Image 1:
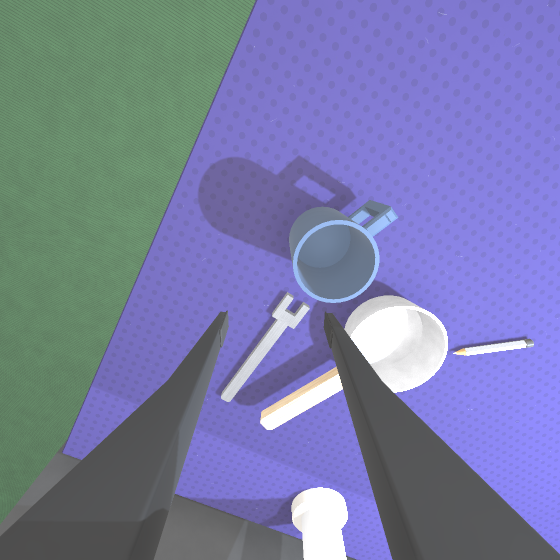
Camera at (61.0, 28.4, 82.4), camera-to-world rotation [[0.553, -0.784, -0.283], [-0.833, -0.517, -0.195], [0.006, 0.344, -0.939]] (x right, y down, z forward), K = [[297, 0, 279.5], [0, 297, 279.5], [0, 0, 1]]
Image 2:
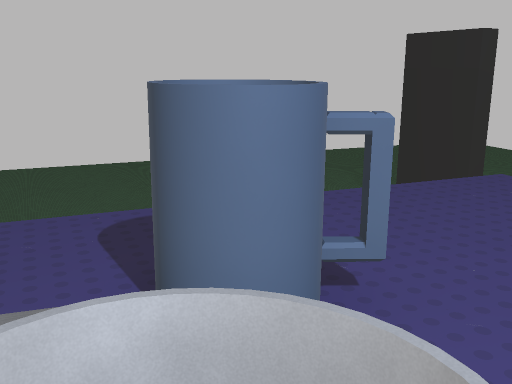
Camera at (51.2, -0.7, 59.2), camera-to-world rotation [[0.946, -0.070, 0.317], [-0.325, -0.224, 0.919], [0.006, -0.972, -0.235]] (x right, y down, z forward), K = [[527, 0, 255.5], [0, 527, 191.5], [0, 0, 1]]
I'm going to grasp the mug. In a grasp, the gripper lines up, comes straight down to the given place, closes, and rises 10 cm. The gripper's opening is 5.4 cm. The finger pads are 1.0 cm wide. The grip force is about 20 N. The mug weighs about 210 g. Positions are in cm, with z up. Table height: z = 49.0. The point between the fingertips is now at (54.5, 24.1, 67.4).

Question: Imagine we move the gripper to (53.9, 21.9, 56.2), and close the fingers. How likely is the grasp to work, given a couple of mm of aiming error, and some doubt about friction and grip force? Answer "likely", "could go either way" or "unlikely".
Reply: likely
